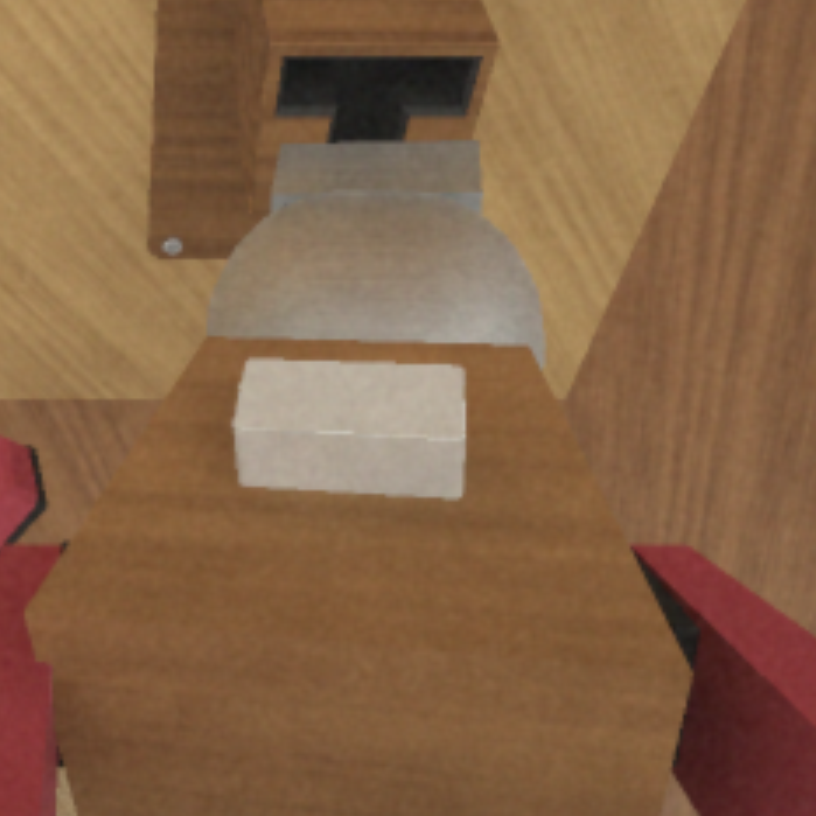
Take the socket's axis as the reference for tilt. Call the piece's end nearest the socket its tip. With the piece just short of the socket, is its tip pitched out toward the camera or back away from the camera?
Back away from the camera
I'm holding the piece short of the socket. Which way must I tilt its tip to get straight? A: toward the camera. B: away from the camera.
A
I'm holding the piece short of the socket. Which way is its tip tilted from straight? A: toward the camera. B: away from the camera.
B
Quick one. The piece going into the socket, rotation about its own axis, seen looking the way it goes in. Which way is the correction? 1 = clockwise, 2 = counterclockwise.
1
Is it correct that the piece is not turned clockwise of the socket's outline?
Yes
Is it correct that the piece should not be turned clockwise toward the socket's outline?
No
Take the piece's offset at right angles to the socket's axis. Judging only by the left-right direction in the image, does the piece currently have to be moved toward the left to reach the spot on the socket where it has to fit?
No
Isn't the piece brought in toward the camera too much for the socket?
No
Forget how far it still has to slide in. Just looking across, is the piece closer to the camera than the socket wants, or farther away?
farther away
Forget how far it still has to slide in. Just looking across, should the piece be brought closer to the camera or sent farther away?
closer
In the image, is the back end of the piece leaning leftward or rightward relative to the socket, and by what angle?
Leftward, 9°
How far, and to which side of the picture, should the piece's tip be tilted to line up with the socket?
9° to the left
